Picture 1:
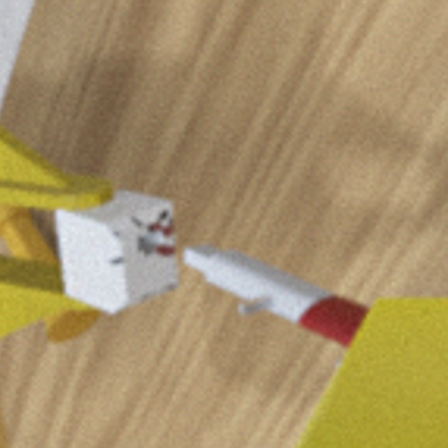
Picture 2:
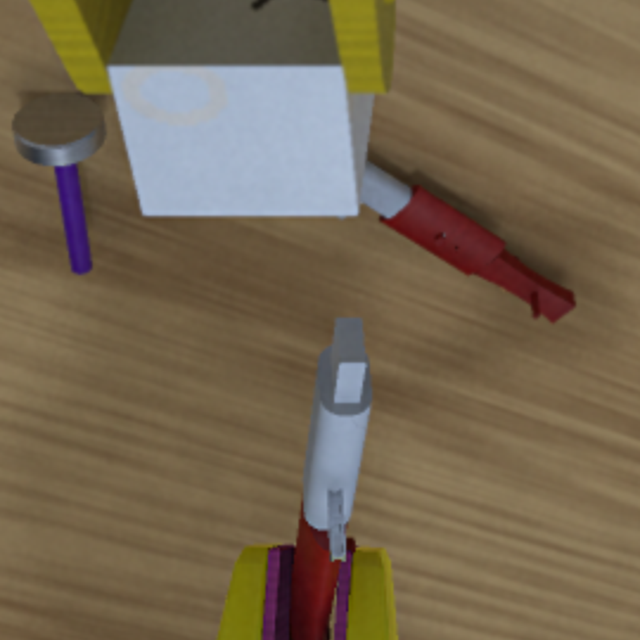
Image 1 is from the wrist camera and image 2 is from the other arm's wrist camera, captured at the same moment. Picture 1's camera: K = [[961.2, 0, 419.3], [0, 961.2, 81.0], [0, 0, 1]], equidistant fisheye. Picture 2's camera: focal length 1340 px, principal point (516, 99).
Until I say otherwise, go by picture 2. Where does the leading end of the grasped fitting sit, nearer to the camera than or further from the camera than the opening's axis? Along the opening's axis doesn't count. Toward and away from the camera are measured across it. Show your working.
Picture 2: tip at (351, 339), opening at (307, 160)
Picture 1: tip at (195, 252), opening at (150, 241)
Let g be the gap along the axis, d the offset away from picture 2's camera, and s the offset to the right in picture 2
s ≈ 1.7 mm
In picture 2 it looks 15.8 mm out along the axis: 0.76 g - 0.65 d + 0.01 s = 15.8
In picture 1 it looks 7.3 mm out along the axis: 0.66 g + 0.72 d - 0.22 s = 7.3
Solving: g = 16.8 mm, d = -4.7 mm
So: nearer
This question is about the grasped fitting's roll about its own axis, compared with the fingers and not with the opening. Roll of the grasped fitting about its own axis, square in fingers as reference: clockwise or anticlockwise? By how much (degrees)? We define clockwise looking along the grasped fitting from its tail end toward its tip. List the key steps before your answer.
Across its tip, its midline runs from (337, 339) to (364, 339)
Square in the fingers, that would run from (337, 338) to (364, 341)
So it's rolled about 9° clockwise
So: clockwise, 9 degrees
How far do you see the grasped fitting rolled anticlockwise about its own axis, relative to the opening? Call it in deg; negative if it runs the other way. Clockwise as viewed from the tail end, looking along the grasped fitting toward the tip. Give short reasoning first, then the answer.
Across its tip, its midline runs from (337, 339) to (364, 339)
Matched to the opening, that would run from (337, 338) to (364, 341)
So it's rolled about 9° clockwise
So: -9
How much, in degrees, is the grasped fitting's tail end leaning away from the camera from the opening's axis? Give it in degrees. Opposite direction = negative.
6
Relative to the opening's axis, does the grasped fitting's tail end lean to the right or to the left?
left
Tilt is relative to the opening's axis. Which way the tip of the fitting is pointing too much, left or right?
It points too much to the right.
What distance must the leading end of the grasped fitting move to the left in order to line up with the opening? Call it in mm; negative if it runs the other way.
1.7
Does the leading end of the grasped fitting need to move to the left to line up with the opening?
yes
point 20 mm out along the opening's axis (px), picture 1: (230, 264)
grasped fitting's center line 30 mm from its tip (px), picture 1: (350, 323)
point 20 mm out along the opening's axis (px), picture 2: (329, 327)
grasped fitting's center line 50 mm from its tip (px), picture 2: (308, 613)
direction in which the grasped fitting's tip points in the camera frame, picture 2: [0.18, -0.73, -0.66]
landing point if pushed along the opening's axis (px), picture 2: (334, 196)
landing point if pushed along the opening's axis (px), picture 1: (129, 233)
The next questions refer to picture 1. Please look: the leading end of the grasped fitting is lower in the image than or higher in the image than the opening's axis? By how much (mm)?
higher, 0.3 mm
